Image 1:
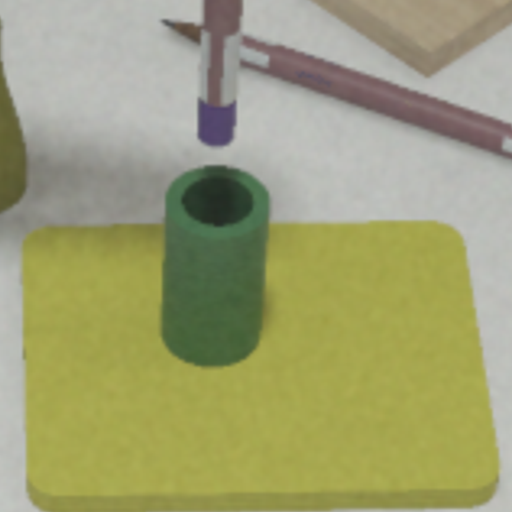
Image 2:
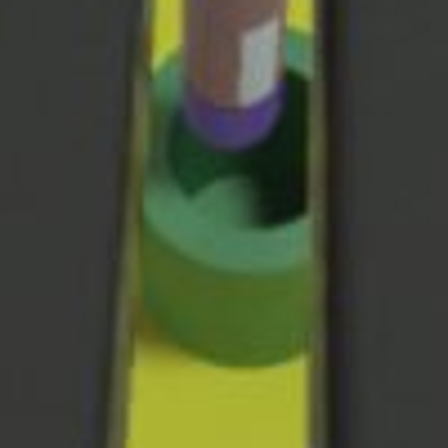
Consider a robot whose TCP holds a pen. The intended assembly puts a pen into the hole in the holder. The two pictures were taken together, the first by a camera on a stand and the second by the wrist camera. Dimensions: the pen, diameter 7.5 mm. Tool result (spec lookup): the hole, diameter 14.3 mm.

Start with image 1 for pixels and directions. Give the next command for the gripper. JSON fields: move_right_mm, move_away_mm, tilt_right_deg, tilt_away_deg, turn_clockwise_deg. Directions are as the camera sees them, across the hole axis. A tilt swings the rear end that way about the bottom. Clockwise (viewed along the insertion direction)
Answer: {"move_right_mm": 1.1, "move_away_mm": -2.1, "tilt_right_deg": 0, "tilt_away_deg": 0, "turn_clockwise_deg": 0}
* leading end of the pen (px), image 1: [215, 138]
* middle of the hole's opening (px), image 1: [217, 201]
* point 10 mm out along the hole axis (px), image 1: [220, 163]
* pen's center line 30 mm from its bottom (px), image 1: [222, 18]
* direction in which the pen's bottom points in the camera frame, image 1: [-0.03, 0.66, 0.75]
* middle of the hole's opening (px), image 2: [255, 145]
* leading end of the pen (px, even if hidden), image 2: [230, 104]
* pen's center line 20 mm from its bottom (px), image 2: [233, 21]
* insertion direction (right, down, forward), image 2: [-0.10, 0.41, 0.91]
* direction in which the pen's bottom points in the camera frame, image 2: [-0.10, 0.41, 0.91]
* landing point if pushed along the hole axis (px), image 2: [228, 157]
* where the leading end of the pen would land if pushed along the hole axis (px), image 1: [212, 193]
